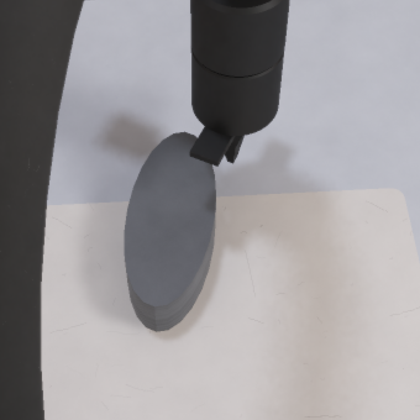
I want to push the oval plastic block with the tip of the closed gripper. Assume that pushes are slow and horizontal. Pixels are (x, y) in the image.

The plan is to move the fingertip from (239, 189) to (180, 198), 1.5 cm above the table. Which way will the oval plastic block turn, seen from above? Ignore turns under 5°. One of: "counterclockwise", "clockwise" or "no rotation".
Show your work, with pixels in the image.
In the image, it goes mostly left.
The center of mass is at (171, 227).
The push's line passes above the center of mass.
Pushing left, above the center of mass, turns it counterclockwise.
Answer: counterclockwise
